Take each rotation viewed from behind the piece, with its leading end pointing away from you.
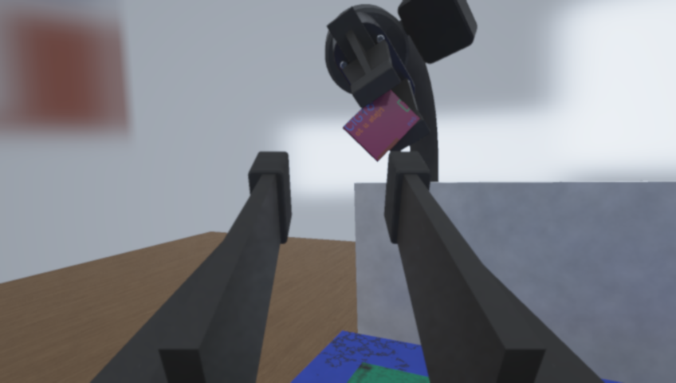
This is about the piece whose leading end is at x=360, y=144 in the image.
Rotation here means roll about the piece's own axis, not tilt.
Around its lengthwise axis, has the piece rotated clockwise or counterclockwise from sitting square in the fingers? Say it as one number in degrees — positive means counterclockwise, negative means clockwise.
-26
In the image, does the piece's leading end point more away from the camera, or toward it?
Toward
